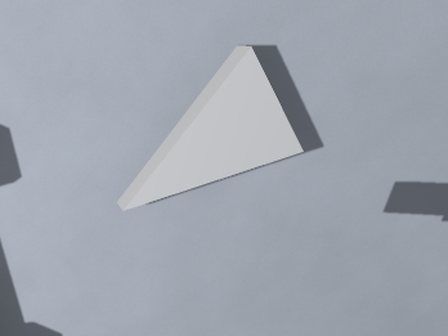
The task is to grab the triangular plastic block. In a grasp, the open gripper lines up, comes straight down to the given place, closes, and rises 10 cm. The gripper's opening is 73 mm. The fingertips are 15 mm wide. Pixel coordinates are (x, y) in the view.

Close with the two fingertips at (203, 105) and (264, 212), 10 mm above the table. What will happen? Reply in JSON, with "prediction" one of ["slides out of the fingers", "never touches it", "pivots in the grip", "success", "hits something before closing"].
{"prediction": "hits something before closing"}
